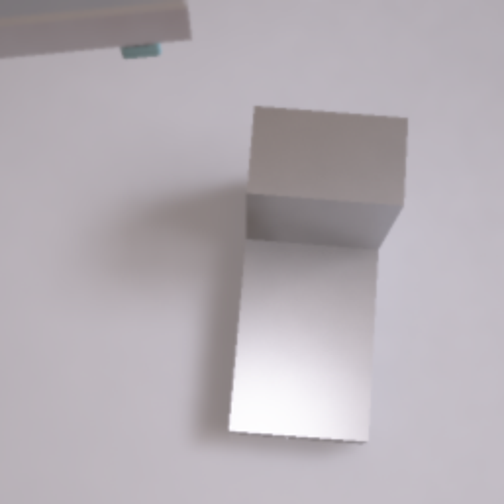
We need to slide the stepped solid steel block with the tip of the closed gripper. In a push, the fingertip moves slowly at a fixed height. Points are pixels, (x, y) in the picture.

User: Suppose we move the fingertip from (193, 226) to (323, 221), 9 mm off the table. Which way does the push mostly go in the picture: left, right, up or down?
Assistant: right

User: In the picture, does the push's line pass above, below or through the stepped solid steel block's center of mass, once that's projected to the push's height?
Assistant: Above it

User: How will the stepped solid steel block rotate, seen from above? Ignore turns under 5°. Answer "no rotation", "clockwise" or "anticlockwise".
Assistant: clockwise
